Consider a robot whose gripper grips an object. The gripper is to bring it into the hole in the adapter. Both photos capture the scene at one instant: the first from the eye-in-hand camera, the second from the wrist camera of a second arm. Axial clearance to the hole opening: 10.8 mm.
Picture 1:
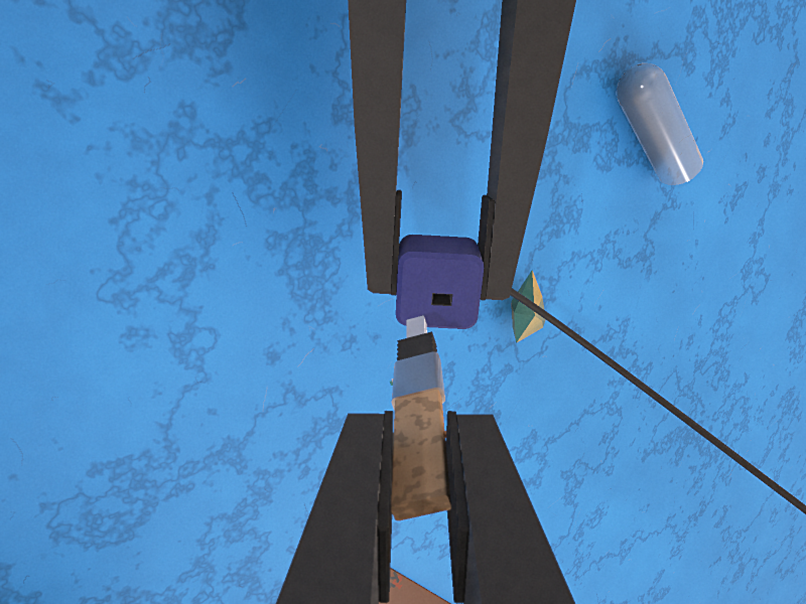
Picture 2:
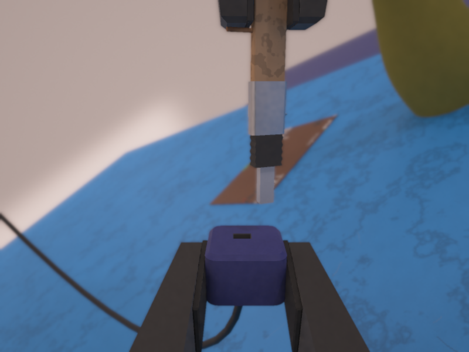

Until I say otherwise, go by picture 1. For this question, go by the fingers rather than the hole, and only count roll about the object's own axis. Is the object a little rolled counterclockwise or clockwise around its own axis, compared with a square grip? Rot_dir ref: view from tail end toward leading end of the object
Counterclockwise

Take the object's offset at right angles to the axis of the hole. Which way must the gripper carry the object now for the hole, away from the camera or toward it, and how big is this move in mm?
Toward the camera, 1 mm.

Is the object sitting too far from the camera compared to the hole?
Yes

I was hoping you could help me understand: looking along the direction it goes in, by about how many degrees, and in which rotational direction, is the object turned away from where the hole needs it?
20° counterclockwise
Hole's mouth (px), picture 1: [442, 299]
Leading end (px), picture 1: [416, 321]
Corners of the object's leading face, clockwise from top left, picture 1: [406, 319], [423, 315], [426, 323], [409, 328]
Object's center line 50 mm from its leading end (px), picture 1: [419, 438]
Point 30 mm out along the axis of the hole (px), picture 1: [448, 352]
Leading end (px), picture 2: [265, 202]
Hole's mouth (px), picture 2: [242, 236]
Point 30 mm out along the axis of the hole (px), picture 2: [242, 143]
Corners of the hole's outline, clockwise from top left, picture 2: [233, 233], [250, 233], [250, 238], [233, 238]
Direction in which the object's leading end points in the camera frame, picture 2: [0.00, 0.97, 0.26]
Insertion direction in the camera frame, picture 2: [0.00, 0.97, 0.26]
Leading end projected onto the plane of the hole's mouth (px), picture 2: [264, 233]
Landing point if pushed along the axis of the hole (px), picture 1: [416, 304]
